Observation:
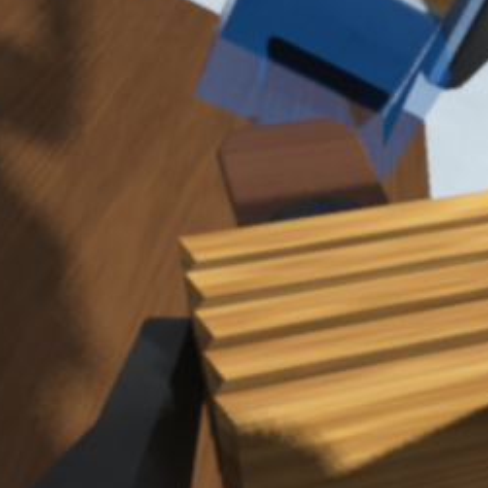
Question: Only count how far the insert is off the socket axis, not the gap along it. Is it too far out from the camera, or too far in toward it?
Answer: Too far out from the camera, 1 mm.
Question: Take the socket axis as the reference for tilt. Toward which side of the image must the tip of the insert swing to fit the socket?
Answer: Right
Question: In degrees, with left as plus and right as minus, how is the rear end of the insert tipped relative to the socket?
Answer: -18°
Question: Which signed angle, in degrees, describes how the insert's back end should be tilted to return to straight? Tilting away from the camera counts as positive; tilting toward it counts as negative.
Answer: -4°
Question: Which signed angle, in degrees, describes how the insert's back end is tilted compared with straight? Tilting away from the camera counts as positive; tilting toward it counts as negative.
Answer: +4°
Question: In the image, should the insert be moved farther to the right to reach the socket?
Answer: Yes
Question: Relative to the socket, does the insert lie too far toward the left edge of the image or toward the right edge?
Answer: It lies too far toward the left edge.
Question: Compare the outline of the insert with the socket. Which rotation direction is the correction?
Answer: Clockwise
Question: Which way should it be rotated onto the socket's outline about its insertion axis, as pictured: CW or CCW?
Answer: CW
